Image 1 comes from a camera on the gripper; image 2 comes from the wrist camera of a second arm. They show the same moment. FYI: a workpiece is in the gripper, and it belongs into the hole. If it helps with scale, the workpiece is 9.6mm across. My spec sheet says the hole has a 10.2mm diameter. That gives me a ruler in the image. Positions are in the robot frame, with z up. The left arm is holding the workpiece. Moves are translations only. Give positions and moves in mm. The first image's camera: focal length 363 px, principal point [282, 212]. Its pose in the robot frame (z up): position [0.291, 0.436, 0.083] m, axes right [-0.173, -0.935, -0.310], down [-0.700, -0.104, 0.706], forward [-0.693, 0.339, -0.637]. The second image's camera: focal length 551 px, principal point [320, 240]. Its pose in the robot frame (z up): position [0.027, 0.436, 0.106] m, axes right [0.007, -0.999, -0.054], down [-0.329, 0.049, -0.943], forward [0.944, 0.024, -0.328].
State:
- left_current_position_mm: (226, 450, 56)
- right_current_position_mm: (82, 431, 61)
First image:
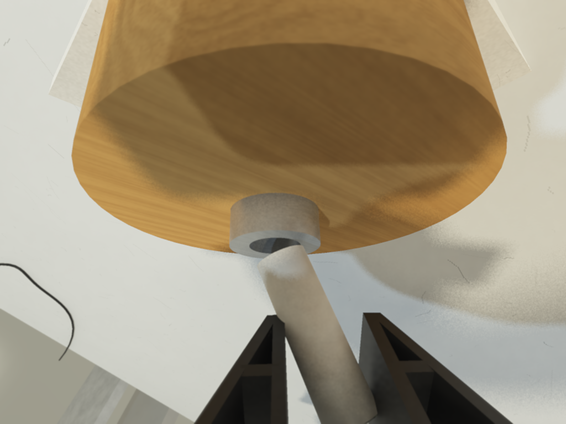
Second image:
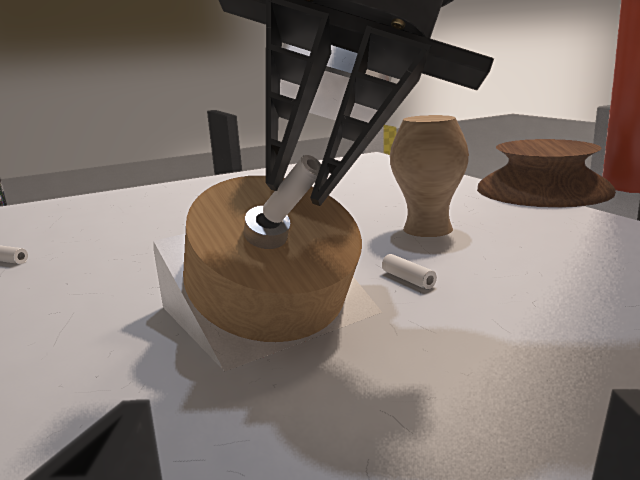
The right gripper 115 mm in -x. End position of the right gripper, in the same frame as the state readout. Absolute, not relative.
(-33, 431, 61)
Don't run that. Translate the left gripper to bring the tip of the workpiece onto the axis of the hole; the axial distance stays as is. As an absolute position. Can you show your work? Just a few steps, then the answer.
Now at (226, 450, 56)
Move by (-2, 1, 0)
x: 226 - 2 = 224
y: 450 + 1 = 451
z: 56 + 0 = 56
So: (224, 451, 56)
